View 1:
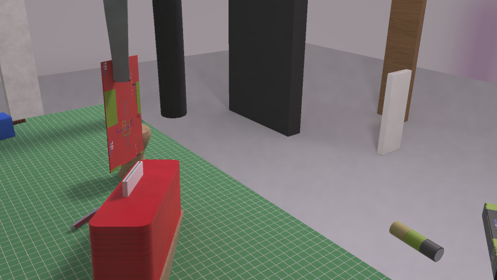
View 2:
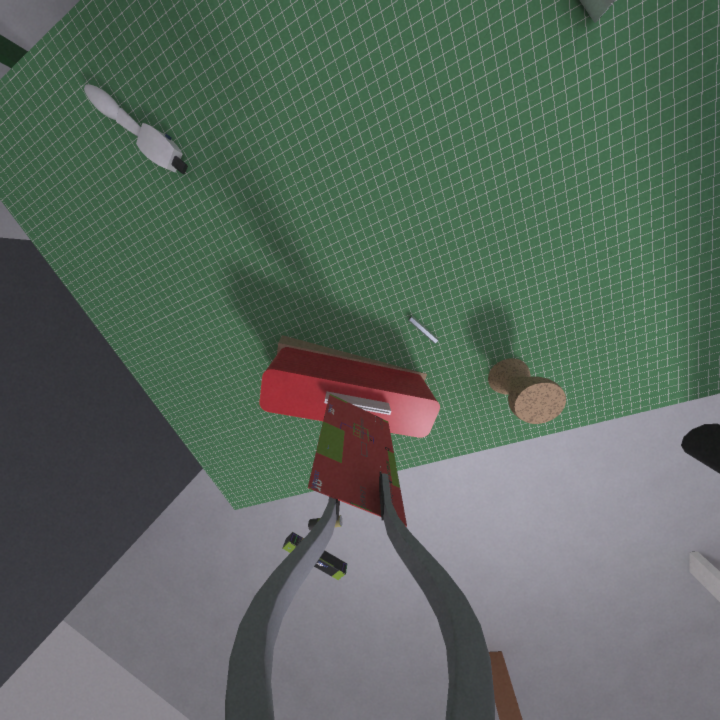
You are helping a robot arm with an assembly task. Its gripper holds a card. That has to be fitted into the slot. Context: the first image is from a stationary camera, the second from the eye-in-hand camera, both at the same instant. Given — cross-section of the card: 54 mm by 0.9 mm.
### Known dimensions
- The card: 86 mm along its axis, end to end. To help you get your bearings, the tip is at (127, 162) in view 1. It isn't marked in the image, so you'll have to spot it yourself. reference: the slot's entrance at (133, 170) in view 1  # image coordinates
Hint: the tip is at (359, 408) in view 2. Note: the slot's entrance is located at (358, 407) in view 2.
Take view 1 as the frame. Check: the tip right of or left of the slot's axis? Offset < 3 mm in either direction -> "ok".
left
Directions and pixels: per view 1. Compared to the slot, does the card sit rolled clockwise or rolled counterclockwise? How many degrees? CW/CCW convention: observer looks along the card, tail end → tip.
16 degrees clockwise
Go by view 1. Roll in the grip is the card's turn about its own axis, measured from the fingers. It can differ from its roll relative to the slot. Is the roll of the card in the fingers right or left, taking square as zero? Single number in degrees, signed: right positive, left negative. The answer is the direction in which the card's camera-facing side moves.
-29
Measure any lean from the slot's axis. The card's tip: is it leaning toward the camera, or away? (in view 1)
away
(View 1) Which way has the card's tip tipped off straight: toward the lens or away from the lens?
Away from the lens, by 3°.
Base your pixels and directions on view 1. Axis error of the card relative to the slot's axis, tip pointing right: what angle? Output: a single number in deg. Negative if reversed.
1
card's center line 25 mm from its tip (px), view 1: (125, 133)
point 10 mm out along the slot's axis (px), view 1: (132, 159)
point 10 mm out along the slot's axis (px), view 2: (358, 414)
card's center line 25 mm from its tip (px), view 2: (359, 427)
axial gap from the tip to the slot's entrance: 7.4 mm
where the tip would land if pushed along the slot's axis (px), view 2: (359, 403)
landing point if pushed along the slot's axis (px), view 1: (128, 170)
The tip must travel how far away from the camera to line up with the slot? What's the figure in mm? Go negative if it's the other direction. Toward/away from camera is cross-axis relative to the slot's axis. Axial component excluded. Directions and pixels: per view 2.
3.8
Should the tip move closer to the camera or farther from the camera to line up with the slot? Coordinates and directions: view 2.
farther
